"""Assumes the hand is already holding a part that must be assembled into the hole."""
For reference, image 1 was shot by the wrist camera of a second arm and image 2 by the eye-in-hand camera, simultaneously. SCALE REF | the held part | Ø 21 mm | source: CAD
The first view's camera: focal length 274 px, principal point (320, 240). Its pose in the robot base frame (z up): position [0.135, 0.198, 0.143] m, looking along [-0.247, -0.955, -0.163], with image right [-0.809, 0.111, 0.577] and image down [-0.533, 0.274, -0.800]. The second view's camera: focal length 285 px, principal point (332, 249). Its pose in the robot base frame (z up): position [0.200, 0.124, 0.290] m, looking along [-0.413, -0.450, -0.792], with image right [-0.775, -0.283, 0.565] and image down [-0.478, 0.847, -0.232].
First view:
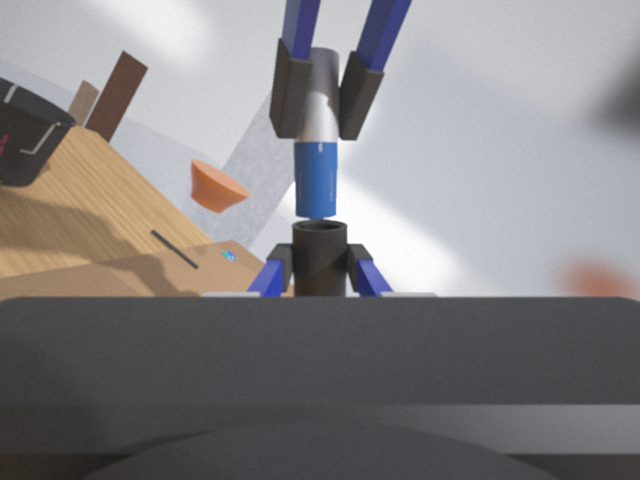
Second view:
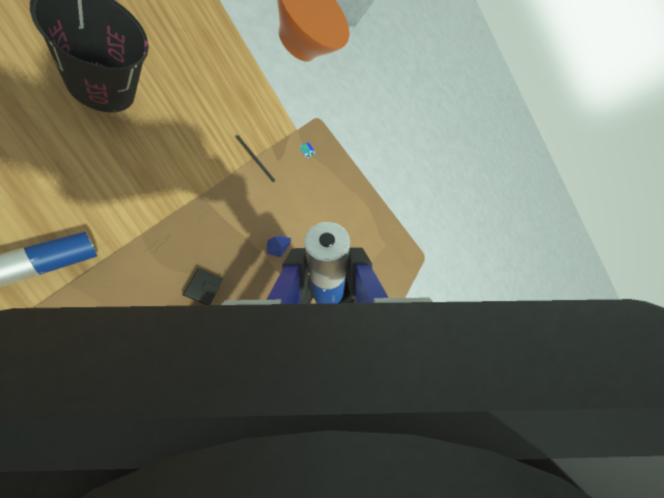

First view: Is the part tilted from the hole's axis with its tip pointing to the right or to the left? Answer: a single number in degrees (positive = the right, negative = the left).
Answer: 0.0
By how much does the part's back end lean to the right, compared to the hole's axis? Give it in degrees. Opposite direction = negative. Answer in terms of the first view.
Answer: 0.0
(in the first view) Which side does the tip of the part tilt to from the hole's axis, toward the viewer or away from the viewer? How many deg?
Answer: 0.0°
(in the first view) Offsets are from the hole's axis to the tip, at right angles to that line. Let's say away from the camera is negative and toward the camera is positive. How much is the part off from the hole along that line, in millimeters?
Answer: +9.3 mm
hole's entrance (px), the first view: (319, 224)
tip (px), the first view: (316, 215)
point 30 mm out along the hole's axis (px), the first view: (319, 167)
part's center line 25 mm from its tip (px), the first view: (315, 163)
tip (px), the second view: (327, 291)
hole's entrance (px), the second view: (335, 284)
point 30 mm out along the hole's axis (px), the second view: (336, 266)
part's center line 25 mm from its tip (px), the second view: (327, 277)
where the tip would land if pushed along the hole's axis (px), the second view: (327, 294)
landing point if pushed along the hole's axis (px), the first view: (316, 228)
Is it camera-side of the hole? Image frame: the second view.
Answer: Yes.
